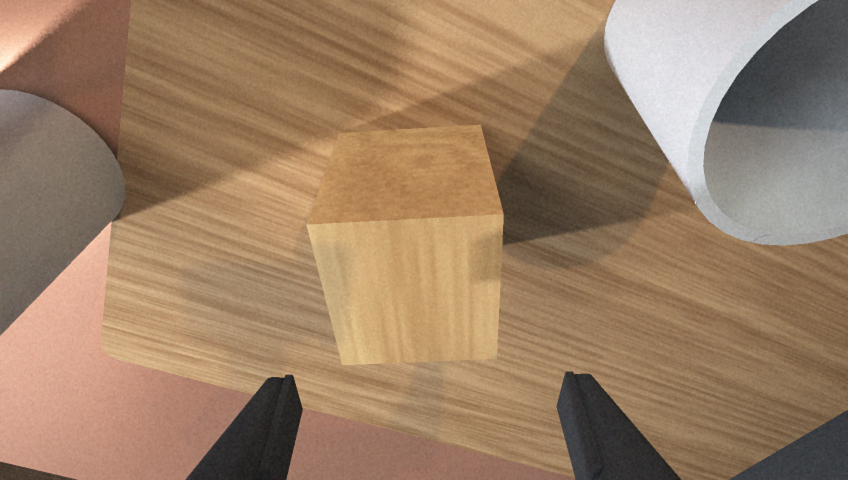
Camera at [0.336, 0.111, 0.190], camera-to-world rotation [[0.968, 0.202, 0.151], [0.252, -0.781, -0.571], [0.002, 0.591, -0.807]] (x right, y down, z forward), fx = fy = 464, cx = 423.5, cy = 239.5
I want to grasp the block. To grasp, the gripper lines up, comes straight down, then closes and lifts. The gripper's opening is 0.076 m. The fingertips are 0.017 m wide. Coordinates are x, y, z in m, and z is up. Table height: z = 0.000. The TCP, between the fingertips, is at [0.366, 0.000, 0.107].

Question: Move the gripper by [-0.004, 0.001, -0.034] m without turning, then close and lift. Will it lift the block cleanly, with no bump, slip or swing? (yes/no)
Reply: no

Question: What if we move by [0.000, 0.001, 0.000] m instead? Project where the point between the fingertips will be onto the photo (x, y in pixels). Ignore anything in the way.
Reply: [429, 388]

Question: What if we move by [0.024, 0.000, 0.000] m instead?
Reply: [507, 402]

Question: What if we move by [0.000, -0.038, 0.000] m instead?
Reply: [400, 457]

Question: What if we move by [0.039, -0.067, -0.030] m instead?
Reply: [475, 436]

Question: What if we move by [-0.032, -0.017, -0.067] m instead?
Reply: [343, 266]

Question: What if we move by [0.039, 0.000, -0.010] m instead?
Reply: [546, 381]

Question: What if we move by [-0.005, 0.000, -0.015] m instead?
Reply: [413, 346]
